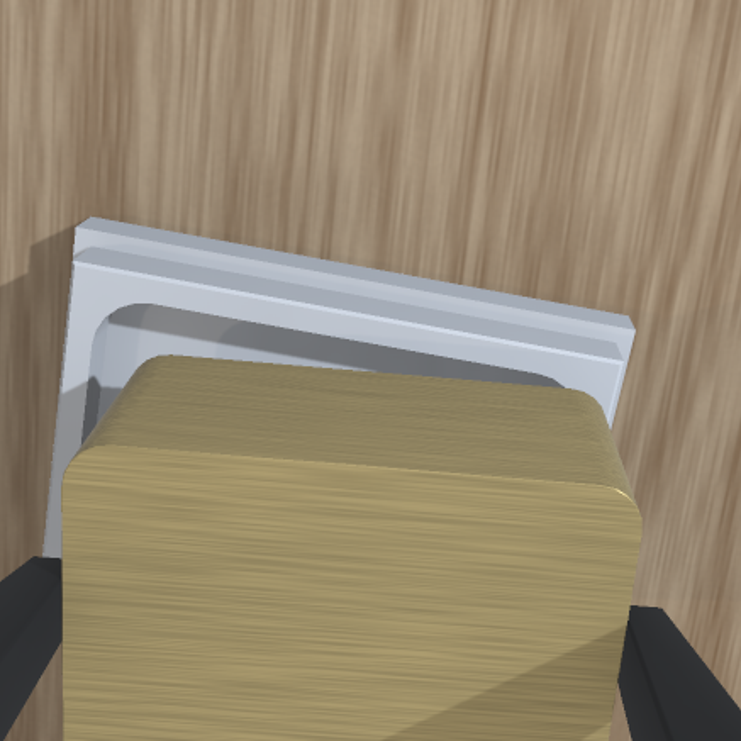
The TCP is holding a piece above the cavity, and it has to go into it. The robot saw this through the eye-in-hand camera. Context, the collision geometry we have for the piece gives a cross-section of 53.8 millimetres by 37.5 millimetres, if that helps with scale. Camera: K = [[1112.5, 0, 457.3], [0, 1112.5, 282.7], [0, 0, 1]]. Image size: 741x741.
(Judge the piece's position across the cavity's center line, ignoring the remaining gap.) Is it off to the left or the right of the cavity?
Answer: right

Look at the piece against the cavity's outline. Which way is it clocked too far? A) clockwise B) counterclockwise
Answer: B

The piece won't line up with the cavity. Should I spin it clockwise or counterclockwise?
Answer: Spin it 5.4° clockwise.

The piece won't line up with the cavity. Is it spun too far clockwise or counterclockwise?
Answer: It's spun 5.4° too far counterclockwise.
